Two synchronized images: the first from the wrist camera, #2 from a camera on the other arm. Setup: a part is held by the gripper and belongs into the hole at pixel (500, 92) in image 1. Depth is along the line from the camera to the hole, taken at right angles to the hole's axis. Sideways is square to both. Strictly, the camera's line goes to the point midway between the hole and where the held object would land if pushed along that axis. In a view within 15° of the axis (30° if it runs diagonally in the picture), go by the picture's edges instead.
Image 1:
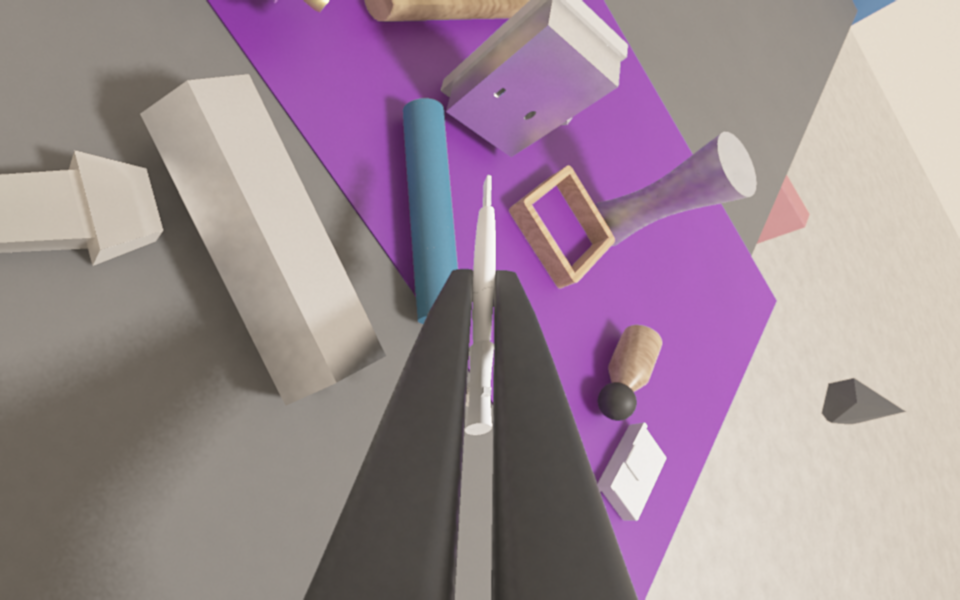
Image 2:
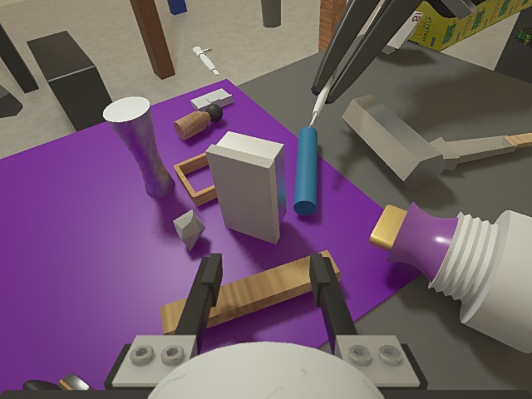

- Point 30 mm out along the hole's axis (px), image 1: (486, 161)

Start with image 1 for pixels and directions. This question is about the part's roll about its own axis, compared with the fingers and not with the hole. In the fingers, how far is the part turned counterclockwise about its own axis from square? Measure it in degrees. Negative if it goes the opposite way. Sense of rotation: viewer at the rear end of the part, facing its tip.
-16.2
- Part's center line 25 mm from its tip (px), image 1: (484, 252)
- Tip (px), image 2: (310, 126)

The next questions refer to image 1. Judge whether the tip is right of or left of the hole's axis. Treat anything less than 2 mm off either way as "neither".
neither

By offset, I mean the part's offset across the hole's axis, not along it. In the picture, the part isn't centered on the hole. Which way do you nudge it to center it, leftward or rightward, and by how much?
Leftward, 1 mm
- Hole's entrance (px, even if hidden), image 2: (273, 184)
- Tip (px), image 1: (487, 179)

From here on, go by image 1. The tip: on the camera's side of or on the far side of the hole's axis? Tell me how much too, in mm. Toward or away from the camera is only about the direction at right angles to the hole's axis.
11 mm to the camera's side
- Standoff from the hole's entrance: 46 mm
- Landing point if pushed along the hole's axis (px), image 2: (280, 173)
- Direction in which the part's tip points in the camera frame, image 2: [-0.34, 0.77, -0.55]

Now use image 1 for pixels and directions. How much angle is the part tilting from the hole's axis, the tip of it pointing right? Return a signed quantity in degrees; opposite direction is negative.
-7.3

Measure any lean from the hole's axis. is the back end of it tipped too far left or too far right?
right
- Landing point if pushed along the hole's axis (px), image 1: (510, 67)

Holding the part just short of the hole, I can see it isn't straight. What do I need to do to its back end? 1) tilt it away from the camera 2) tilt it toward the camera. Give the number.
1

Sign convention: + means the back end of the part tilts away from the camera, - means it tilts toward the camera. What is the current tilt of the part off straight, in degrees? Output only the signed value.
-1.7
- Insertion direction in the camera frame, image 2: [-0.43, 0.68, -0.59]

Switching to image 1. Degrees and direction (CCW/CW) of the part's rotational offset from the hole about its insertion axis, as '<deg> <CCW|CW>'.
22.3 CCW
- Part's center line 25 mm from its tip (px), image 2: (320, 101)

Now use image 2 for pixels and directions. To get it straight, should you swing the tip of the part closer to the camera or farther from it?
closer

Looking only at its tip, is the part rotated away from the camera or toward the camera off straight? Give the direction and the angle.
Away from the camera, 2.6°
